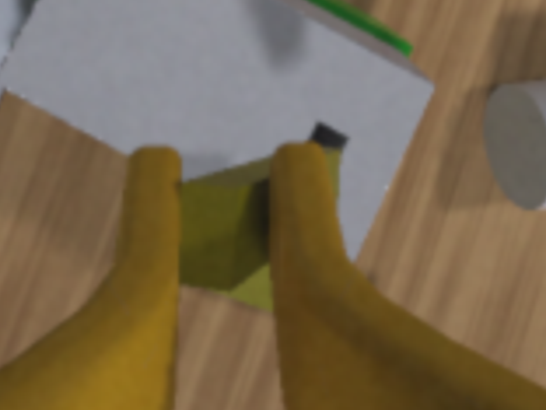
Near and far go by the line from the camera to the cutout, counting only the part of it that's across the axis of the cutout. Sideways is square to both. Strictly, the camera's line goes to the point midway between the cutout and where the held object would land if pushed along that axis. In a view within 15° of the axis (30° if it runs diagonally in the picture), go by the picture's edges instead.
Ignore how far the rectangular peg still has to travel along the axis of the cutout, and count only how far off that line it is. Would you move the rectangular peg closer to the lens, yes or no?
No

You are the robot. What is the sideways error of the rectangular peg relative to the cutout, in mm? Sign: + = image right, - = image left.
-1 mm

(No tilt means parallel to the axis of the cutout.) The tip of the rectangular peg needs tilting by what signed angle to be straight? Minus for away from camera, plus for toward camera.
+17.8°

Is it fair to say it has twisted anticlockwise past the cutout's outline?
Yes

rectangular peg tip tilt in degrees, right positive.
10.6

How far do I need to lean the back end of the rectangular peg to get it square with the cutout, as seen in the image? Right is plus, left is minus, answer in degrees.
10.6°
